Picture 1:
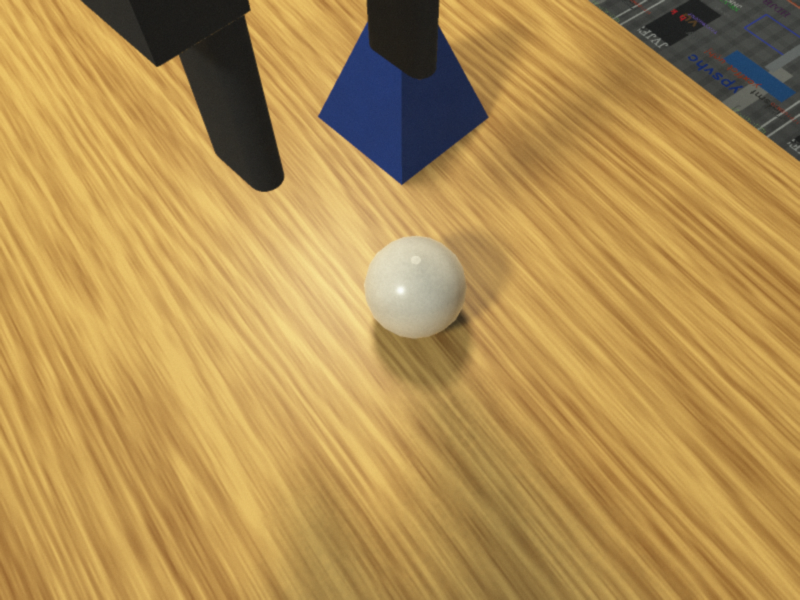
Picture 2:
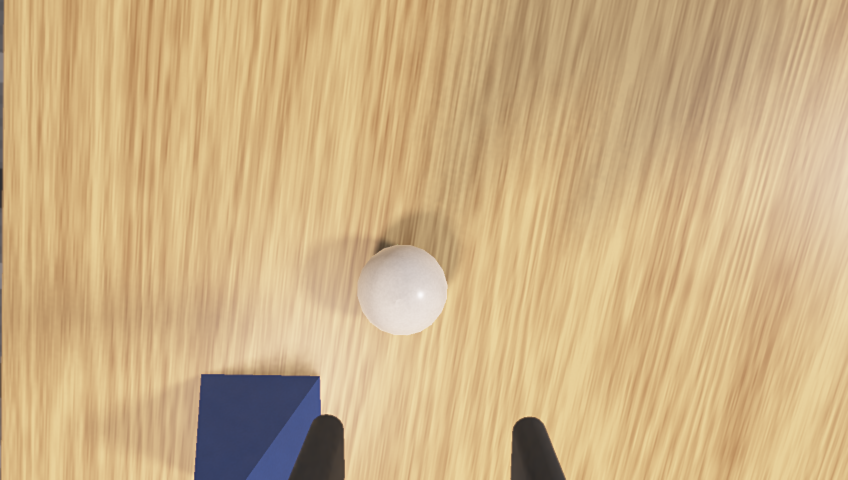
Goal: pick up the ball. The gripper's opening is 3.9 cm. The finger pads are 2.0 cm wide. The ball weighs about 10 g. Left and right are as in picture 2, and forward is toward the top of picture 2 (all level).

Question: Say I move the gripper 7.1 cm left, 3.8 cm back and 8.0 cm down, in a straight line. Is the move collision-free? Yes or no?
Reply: No
